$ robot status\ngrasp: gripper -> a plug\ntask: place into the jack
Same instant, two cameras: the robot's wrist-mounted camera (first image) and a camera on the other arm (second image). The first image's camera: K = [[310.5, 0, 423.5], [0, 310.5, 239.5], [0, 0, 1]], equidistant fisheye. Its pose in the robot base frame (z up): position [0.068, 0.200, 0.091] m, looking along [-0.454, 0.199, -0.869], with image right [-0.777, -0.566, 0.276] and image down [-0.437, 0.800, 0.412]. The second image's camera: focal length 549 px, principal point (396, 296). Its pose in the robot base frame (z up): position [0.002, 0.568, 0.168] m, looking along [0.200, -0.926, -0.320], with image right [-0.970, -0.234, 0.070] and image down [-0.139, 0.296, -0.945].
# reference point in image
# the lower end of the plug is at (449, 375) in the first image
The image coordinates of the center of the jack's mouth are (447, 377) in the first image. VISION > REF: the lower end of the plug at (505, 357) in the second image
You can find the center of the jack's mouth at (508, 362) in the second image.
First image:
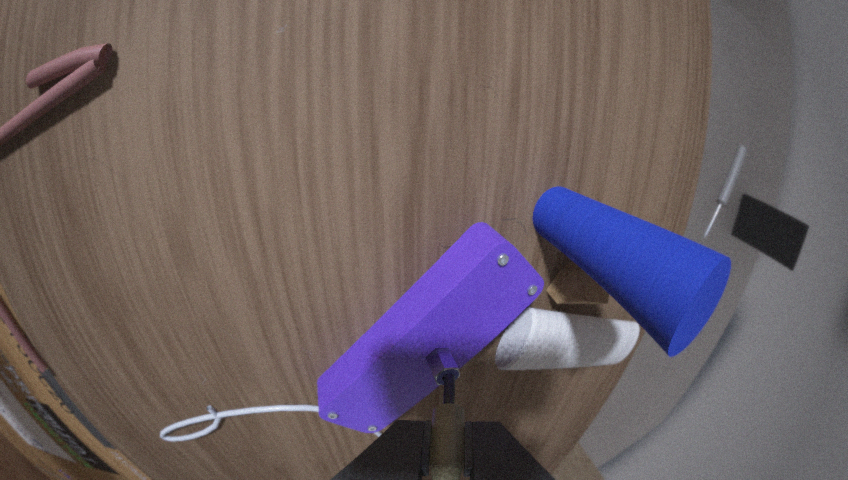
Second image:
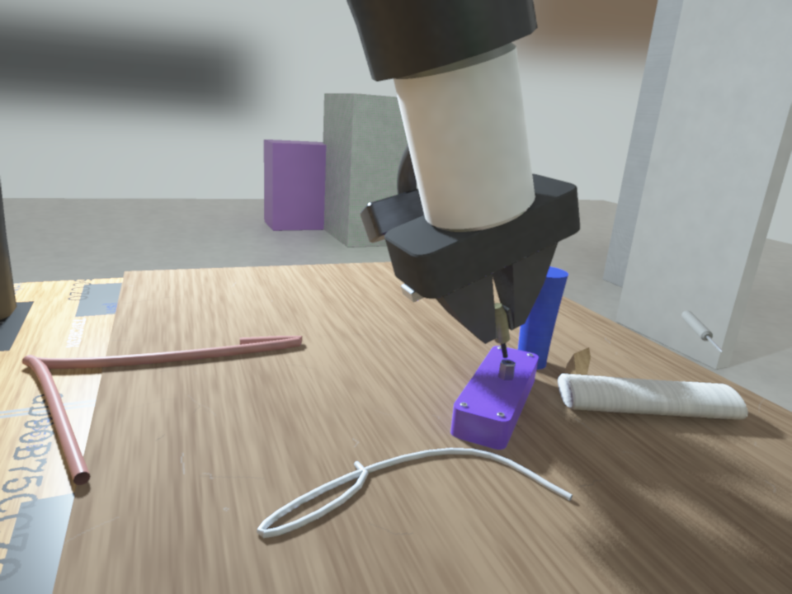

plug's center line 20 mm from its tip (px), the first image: (448, 428)
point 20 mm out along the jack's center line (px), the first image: (469, 423)
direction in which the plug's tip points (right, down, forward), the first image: [0.08, -0.47, 0.88]
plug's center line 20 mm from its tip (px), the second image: (500, 330)
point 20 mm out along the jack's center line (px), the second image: (512, 331)
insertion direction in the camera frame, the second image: [-0.07, 0.94, 0.32]
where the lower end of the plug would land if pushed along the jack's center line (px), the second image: (505, 360)
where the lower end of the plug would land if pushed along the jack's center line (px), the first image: (447, 371)
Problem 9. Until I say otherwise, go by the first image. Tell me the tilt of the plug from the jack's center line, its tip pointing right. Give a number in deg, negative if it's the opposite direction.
20.3
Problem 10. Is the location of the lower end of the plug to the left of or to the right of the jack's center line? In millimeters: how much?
0.8 mm right
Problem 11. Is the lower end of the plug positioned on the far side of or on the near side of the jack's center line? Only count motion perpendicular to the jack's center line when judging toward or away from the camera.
near side
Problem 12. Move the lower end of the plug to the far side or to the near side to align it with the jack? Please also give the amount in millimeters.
2.9 mm to the far side
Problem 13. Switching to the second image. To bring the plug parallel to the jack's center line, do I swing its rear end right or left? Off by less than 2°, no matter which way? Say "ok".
right
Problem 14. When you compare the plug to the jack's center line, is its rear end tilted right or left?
left
